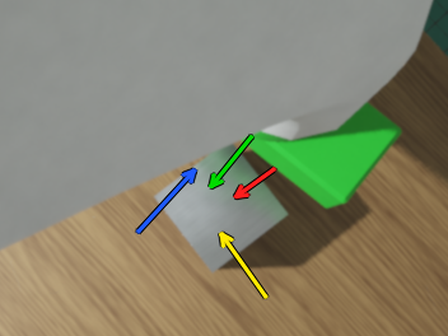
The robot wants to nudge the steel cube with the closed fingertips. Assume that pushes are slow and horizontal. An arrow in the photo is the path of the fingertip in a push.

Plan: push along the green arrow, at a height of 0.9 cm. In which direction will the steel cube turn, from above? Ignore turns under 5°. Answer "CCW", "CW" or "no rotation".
CCW

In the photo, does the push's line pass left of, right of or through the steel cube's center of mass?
Left of it

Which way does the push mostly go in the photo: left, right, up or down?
down

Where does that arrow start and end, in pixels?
From (251, 136) to (211, 186)
